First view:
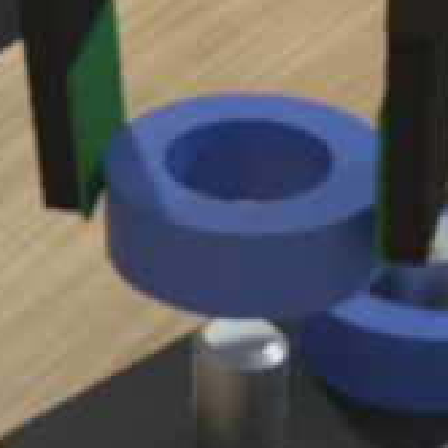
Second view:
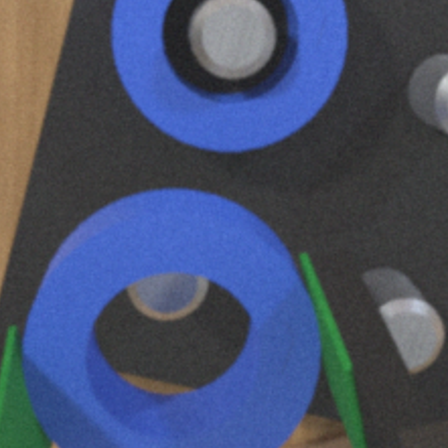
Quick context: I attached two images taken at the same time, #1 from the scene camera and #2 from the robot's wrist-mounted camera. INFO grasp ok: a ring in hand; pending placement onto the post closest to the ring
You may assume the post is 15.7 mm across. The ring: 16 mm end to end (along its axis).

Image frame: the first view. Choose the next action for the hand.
It's lined up and straight, so guide it straight on.
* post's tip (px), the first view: (240, 334)
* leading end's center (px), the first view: (246, 243)
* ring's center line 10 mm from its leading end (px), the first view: (247, 190)
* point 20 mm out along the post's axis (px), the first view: (242, 232)
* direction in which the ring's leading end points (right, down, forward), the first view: [0.07, 0.87, 0.49]
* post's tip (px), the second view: (167, 283)
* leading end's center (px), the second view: (172, 319)
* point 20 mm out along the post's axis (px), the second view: (167, 320)
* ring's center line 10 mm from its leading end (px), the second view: (173, 342)
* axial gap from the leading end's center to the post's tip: 1.84 cm
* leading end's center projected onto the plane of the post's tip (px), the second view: (172, 285)
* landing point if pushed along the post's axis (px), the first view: (244, 337)
